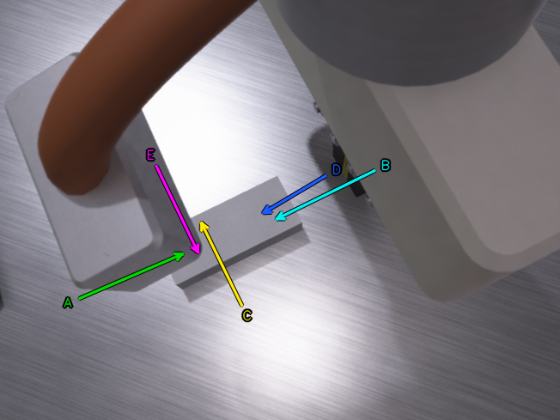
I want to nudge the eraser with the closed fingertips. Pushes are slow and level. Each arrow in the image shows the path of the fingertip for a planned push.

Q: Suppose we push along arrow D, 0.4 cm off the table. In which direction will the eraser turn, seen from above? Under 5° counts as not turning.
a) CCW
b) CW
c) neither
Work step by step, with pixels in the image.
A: The push goes from (325, 175) to (263, 212).
In the image, it goes mostly left.
The center of mass is at (229, 233).
The push's line passes through the center of mass.
Pushing left, through the center of mass, slides it with almost no turn.
Answer: c
